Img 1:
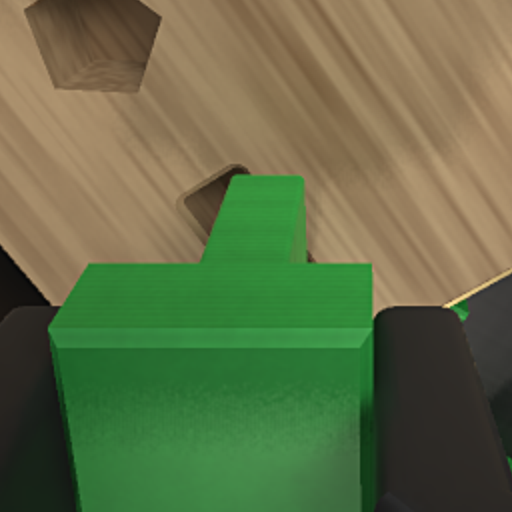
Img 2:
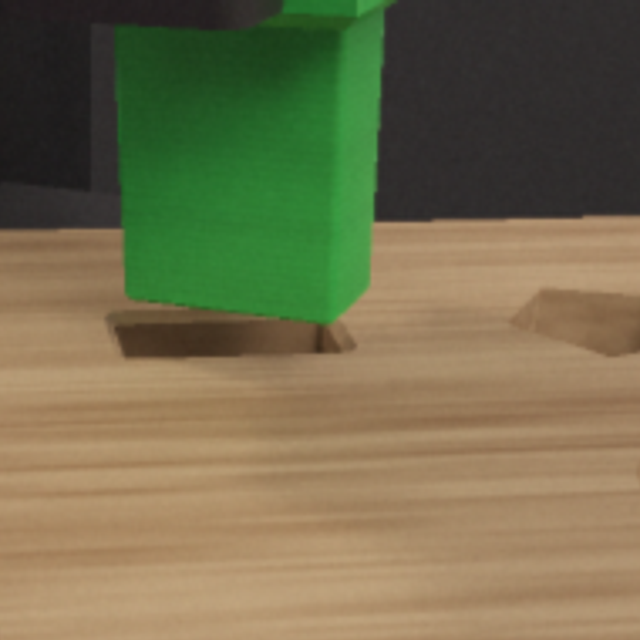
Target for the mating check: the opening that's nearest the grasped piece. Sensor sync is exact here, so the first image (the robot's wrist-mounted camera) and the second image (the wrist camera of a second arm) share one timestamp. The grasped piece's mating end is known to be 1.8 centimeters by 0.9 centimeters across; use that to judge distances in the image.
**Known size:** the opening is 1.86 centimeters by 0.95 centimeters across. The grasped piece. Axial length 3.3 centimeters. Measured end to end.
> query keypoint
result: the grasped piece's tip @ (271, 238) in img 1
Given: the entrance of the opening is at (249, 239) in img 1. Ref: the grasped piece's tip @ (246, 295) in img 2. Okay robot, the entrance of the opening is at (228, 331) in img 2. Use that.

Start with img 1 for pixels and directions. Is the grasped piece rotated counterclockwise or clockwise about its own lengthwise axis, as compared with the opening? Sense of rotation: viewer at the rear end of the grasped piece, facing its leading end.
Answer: clockwise
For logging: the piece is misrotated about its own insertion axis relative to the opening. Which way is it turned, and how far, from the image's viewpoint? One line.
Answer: clockwise 33 degrees
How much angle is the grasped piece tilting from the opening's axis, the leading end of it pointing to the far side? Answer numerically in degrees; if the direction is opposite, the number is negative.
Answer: -3
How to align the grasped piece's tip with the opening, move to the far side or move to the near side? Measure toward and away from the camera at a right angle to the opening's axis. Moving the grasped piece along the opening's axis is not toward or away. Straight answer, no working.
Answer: far side
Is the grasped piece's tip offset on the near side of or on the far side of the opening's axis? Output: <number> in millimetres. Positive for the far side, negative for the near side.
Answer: -3.9
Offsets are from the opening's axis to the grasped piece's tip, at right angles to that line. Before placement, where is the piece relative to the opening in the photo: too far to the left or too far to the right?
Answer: It's too far to the right.
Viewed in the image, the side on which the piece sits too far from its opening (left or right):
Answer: Right
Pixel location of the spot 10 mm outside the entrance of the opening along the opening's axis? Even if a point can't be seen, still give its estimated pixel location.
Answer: (234, 283)
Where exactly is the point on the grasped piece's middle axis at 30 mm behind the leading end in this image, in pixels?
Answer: (223, 439)
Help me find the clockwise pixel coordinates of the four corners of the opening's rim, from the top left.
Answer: (179, 203), (237, 167), (318, 274), (260, 307)
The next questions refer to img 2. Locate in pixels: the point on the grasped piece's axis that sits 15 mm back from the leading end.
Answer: (247, 95)
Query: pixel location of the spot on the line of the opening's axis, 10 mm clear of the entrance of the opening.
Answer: (235, 209)
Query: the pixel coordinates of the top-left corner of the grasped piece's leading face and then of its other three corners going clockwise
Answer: (121, 300), (168, 266), (371, 290), (333, 327)
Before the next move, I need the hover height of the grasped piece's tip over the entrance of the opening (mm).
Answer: 4.6 mm
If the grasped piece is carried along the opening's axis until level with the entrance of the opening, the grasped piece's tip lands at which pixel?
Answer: (243, 351)
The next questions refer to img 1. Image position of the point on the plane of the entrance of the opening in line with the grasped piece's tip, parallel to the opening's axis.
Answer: (276, 219)
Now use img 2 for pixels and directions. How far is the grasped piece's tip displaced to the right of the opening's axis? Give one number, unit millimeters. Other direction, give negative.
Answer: 1.3
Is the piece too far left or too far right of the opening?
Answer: right
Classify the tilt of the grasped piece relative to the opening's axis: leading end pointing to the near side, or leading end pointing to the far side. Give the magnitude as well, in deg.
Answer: 0 deg
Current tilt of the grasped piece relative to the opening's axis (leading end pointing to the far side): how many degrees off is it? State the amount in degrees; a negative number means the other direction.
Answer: 0
